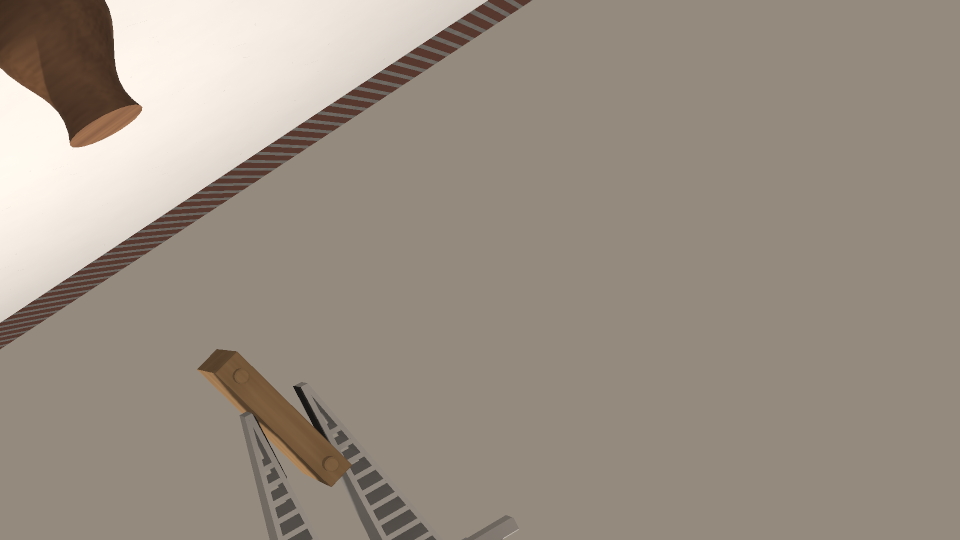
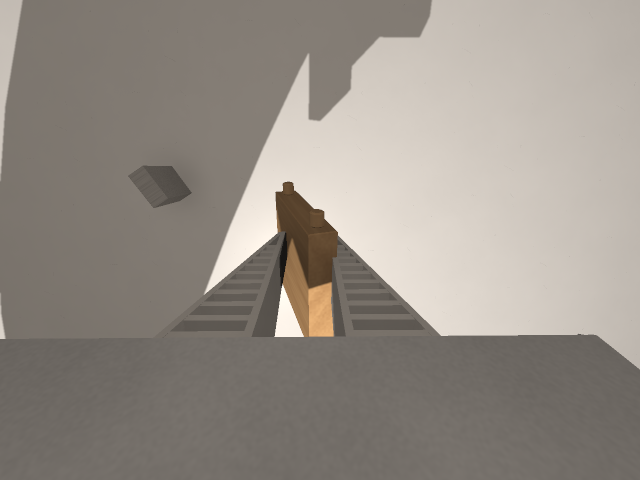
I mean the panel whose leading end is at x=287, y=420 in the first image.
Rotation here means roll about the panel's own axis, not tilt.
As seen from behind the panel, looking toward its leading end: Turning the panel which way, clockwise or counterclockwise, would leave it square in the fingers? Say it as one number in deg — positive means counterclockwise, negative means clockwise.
18

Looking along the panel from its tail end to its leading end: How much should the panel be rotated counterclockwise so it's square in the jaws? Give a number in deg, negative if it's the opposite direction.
18
